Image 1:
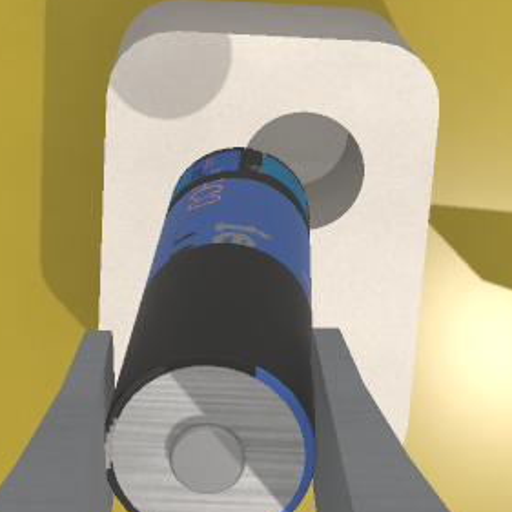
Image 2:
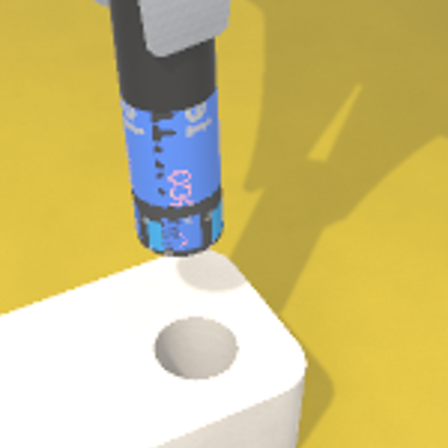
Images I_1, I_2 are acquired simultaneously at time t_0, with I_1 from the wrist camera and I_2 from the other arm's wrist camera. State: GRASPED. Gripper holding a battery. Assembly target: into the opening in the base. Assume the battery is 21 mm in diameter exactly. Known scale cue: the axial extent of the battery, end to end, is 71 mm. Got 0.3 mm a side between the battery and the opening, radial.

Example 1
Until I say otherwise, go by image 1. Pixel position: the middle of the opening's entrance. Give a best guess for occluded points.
(302, 171)
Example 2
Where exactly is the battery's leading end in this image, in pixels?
(239, 213)
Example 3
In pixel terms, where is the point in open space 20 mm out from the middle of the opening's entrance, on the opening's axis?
(311, 208)
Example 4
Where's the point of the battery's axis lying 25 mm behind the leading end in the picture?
(231, 277)
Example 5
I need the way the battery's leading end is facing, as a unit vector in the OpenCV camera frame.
[0.05, -0.26, 0.96]
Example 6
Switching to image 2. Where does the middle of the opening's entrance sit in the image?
(196, 347)
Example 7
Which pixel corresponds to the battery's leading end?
(180, 229)
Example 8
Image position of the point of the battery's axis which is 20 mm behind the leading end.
(174, 161)
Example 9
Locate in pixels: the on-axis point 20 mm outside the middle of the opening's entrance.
(195, 292)
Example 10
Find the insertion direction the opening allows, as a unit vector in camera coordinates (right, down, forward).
[0.06, 0.70, 0.72]
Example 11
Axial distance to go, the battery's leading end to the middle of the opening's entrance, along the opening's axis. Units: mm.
30 mm
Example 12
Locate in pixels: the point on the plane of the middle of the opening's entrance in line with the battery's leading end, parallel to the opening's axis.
(181, 315)
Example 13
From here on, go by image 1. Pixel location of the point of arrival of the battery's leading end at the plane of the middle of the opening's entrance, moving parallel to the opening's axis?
(234, 157)
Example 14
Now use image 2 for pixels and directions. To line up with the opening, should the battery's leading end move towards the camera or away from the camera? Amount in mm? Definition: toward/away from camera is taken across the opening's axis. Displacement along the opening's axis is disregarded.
11 mm towards
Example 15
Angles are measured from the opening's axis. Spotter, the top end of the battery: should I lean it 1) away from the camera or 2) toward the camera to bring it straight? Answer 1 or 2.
2
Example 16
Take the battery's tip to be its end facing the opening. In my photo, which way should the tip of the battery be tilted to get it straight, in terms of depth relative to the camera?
Away from the camera
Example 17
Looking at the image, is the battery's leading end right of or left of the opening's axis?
left
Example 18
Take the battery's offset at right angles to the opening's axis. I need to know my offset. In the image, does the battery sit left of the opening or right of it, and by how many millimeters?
Left of it, 4 mm
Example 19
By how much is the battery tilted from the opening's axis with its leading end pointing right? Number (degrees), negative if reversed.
3.0
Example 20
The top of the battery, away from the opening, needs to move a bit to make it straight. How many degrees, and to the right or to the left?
3.0° to the right
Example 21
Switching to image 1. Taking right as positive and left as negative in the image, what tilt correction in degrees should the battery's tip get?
-4.1°
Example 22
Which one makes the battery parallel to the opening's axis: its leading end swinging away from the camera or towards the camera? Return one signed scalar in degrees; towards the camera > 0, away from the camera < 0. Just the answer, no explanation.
-0.5
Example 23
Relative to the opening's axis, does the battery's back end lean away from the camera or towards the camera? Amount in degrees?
0.5° away
